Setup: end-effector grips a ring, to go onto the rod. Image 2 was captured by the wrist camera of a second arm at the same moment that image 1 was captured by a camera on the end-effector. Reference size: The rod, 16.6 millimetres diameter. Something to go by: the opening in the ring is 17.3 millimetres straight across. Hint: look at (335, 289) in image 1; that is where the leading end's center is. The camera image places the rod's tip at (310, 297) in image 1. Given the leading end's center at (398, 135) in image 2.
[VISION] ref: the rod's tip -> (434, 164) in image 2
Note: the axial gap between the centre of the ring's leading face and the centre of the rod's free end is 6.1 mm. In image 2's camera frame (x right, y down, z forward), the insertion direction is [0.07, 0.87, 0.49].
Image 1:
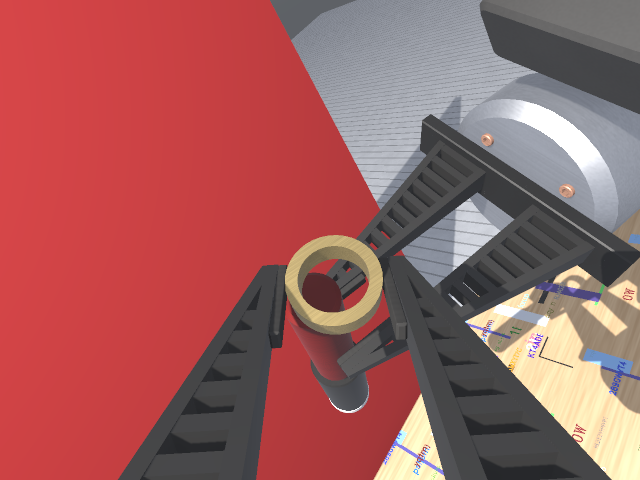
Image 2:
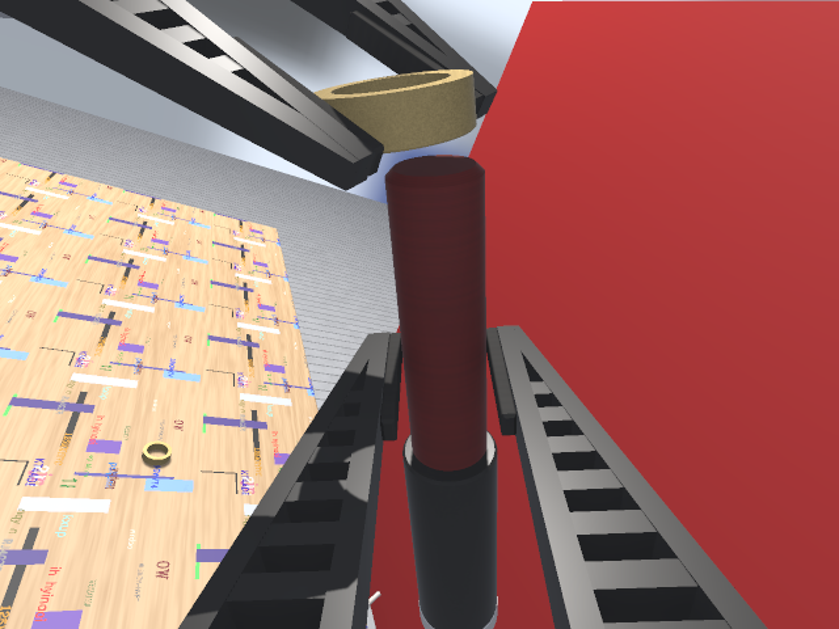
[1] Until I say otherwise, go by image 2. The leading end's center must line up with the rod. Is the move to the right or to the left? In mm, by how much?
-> Right, 5.3 mm
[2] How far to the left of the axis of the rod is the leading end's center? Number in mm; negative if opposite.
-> 5.3
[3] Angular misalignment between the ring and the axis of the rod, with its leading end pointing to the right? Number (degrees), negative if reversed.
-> 3
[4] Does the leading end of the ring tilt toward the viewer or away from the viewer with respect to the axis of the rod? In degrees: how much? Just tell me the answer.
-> 0°
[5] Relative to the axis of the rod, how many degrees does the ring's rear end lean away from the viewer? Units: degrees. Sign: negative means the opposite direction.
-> 0
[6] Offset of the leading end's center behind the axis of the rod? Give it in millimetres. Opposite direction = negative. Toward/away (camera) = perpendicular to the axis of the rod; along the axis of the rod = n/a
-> -5.3
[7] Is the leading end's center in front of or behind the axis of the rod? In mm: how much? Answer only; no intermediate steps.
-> In front, 5.3 mm
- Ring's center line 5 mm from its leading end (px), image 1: (333, 281)
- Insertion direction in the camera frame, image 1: [0.14, 0.52, 0.84]
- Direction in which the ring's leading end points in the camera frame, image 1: [0.11, 0.48, 0.87]
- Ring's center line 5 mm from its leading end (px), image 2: (393, 100)
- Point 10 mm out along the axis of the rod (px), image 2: (430, 99)
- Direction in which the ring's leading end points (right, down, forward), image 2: [0.13, 0.87, 0.48]
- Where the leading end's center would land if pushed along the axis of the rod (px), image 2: (401, 175)
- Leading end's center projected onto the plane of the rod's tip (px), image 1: (338, 298)
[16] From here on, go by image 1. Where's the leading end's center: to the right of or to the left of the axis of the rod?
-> Right
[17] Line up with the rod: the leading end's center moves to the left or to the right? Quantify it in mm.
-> Left, 6.9 mm
